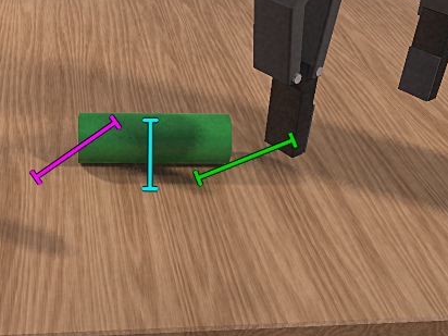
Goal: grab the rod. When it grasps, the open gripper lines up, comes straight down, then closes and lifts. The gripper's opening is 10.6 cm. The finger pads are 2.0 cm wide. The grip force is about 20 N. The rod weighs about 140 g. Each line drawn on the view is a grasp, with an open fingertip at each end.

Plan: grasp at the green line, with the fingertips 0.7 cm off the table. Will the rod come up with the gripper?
No
